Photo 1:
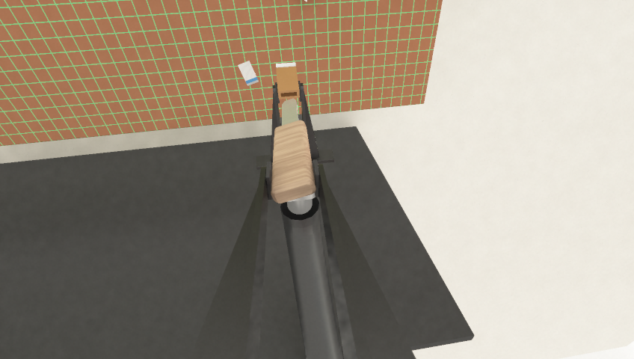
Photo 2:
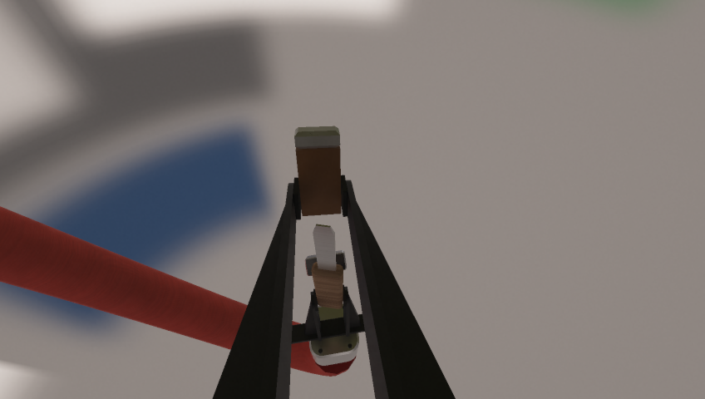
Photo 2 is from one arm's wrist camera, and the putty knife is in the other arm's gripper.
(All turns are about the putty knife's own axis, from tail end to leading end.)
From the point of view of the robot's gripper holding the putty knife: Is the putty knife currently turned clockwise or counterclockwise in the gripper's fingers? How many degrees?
counterclockwise, 17 degrees
